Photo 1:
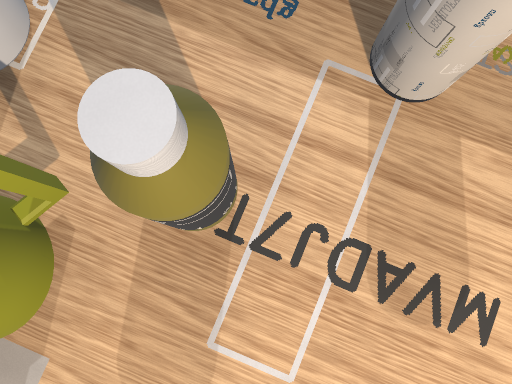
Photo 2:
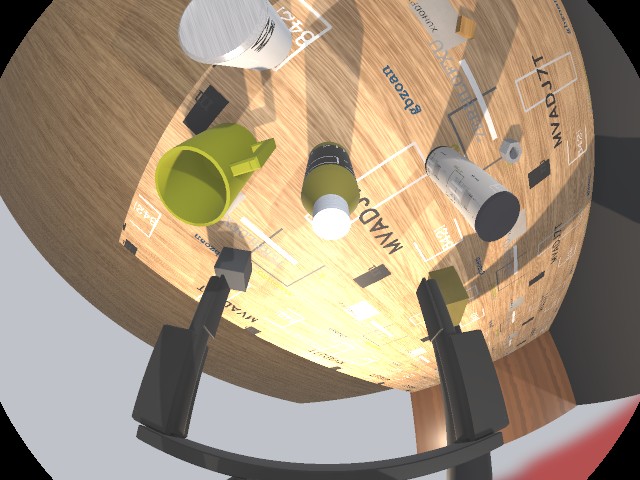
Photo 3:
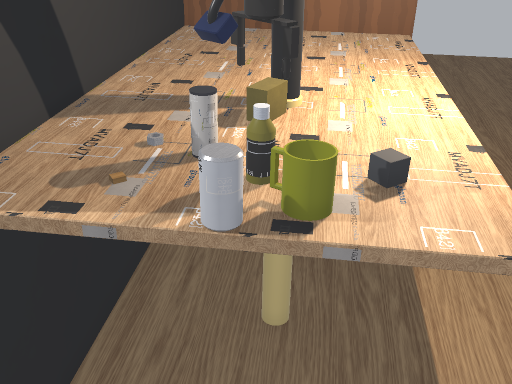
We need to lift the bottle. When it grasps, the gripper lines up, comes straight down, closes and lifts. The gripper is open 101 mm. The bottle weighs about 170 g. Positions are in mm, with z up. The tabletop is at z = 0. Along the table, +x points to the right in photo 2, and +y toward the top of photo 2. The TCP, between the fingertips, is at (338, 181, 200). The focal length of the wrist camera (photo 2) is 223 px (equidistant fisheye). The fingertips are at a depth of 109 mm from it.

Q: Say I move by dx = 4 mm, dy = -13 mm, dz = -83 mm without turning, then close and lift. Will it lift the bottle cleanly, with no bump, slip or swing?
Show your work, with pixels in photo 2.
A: Open fingertips: (268, 216) and (389, 217)
Their height above the table: 117 mm
Way in: clear.
The fingers overlap it by 22 mm from their tips.
Width at the pads: 27 mm
Once gripped, the pads press on it about 5° from head-on.
Weight: about 170 g
Center of mass: (329, 179), 7 mm horizontally from the middle of where it's gripped
The pads can hold that.
Answer: Yes

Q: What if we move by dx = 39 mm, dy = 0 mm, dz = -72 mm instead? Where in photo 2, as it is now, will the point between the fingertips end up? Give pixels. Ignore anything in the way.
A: (375, 210)

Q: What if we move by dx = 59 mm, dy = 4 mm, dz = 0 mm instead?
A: (436, 278)

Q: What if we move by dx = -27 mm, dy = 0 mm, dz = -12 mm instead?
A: (273, 267)

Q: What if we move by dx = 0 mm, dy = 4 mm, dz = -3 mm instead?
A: (323, 276)

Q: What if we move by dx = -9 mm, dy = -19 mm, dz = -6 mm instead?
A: (307, 298)

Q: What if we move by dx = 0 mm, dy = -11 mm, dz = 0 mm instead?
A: (322, 298)

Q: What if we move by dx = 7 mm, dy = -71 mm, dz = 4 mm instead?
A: (330, 349)

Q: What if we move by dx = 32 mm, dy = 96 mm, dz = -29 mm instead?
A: (402, 73)
